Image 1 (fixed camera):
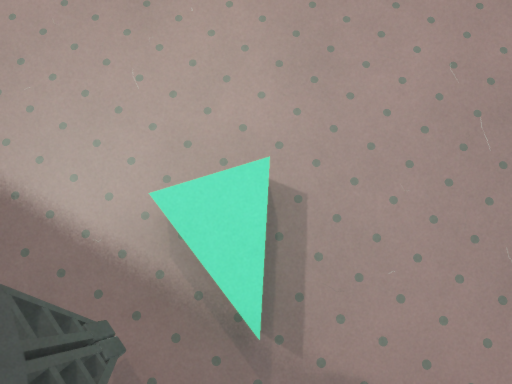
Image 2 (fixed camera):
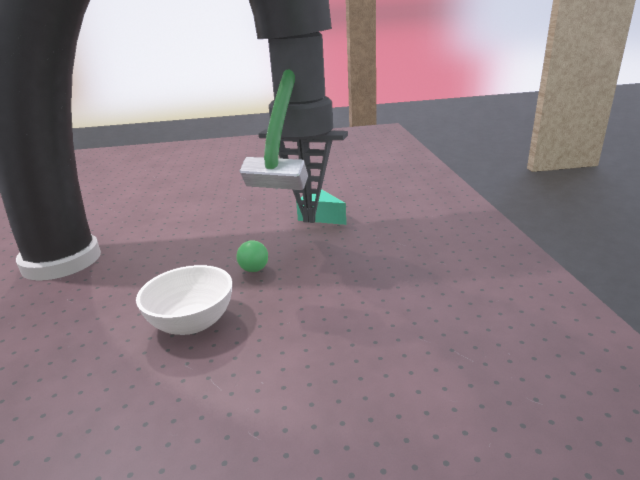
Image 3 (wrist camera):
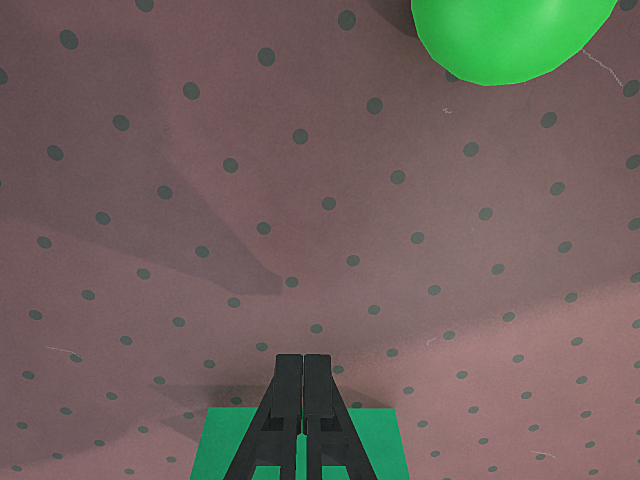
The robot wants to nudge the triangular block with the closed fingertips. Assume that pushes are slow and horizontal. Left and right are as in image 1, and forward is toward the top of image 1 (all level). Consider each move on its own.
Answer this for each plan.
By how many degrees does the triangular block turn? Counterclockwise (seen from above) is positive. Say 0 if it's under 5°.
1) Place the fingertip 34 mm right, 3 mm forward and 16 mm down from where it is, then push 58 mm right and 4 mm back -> 25
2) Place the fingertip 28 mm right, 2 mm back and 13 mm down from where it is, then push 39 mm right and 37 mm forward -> 46
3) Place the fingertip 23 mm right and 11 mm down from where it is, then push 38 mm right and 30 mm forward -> 33
